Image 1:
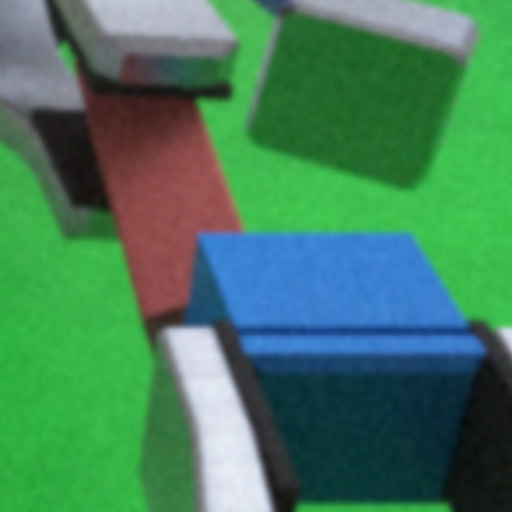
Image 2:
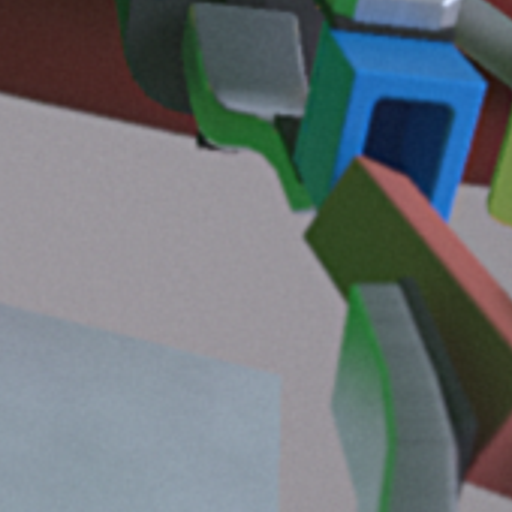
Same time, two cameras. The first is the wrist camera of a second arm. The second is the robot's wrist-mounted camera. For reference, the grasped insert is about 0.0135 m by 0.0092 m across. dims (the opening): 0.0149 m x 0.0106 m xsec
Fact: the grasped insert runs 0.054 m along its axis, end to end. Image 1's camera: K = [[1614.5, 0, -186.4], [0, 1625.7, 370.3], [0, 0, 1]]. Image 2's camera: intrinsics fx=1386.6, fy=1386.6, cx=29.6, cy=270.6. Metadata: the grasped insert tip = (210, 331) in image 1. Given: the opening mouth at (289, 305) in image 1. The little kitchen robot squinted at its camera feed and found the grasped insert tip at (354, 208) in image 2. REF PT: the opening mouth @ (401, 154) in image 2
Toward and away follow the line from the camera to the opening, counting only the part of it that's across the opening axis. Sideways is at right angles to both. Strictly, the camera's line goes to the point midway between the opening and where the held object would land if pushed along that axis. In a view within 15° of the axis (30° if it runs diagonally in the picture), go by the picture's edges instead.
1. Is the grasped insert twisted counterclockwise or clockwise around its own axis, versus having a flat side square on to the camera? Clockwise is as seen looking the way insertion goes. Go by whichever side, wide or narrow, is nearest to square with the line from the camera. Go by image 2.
counterclockwise
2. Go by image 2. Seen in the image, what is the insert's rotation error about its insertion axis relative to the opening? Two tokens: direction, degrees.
clockwise 21
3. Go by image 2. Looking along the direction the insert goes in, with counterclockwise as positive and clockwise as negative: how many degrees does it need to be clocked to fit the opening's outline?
21°
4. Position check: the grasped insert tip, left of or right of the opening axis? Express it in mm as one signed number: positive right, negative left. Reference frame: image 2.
-9
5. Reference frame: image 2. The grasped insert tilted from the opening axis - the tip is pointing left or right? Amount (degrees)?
left, 6 deg
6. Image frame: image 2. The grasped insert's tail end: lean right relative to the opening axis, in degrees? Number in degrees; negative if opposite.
6
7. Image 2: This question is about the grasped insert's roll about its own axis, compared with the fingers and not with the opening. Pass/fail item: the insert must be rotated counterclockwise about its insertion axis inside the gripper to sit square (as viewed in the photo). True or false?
True
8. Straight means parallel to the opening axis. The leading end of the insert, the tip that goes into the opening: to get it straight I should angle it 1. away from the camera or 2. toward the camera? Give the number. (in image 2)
1
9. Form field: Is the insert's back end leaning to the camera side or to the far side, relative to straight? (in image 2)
The back end leans 6° to the far side.
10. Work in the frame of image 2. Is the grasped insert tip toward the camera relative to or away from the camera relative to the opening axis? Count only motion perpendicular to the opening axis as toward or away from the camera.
away
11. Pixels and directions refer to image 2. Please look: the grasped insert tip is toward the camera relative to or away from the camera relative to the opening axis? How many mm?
away, 2 mm
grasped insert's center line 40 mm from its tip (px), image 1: (146, 128)
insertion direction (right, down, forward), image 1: [0.00, 0.56, -0.83]
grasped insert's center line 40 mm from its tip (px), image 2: (476, 369)
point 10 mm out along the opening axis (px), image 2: (419, 183)
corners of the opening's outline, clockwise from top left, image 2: (375, 97), (454, 106), (427, 208), (350, 200)
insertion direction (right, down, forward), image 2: [0.01, -0.45, 0.89]
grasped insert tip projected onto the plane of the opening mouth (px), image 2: (348, 196)
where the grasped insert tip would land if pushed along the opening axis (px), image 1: (217, 350)
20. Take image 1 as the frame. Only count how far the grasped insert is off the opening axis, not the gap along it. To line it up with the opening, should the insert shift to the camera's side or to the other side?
the camera's side
